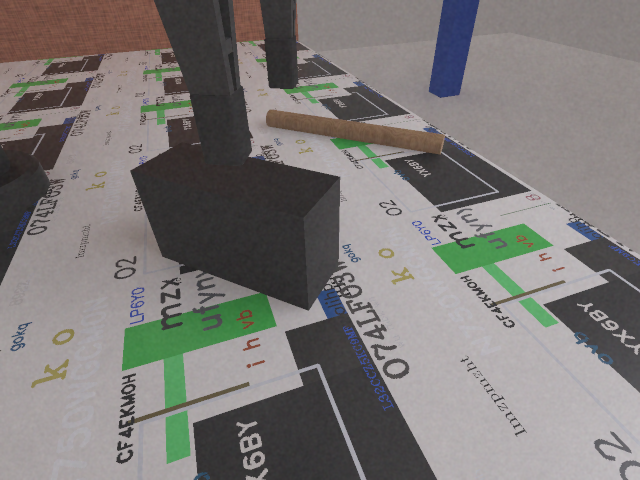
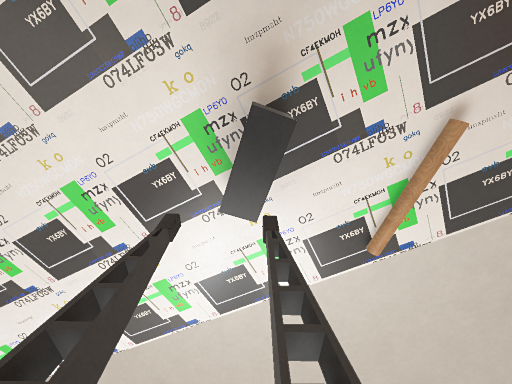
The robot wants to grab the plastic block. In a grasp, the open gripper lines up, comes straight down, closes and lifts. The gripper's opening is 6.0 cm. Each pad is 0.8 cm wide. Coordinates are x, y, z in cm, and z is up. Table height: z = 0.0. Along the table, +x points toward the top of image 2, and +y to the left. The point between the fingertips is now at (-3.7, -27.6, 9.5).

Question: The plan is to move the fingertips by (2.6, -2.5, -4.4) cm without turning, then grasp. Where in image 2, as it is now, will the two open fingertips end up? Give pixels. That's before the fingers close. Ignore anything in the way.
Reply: (221, 167) and (289, 168)

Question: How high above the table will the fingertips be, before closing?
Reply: 5.1 cm

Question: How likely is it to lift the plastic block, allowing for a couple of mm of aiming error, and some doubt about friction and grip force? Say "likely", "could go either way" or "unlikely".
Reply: likely

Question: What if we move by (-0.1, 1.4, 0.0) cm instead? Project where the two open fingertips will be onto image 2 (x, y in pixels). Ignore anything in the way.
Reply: (161, 221) and (242, 222)

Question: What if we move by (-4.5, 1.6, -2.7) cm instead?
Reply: (179, 245) and (243, 246)

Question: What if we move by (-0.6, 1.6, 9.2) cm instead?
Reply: (58, 372) and (226, 374)

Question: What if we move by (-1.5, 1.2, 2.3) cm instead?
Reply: (155, 257) and (244, 258)

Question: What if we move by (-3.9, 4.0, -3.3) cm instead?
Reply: (155, 236) and (218, 237)

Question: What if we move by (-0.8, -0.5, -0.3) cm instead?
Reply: (190, 227) and (269, 229)

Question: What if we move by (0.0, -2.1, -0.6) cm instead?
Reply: (210, 215) and (289, 216)
